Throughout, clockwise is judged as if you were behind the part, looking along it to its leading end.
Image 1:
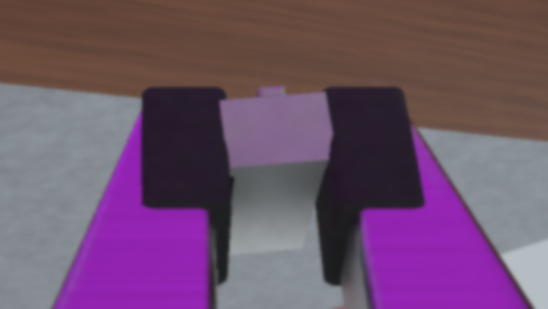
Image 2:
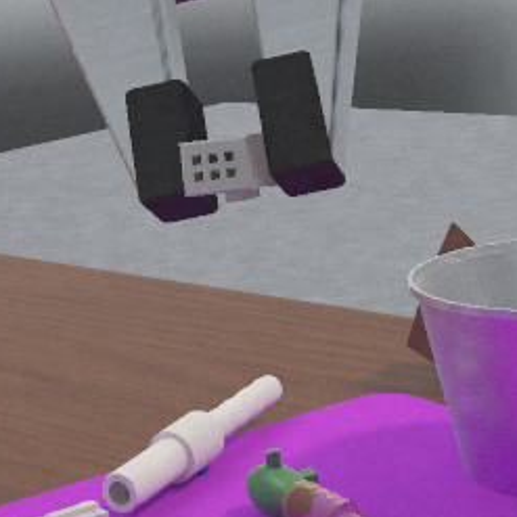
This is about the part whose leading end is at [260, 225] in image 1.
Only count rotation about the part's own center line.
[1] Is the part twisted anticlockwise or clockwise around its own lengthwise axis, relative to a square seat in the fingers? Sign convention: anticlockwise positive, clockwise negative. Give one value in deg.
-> 5.1

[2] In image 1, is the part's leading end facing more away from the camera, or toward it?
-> Away

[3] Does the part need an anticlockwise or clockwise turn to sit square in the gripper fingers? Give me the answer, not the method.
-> Clockwise
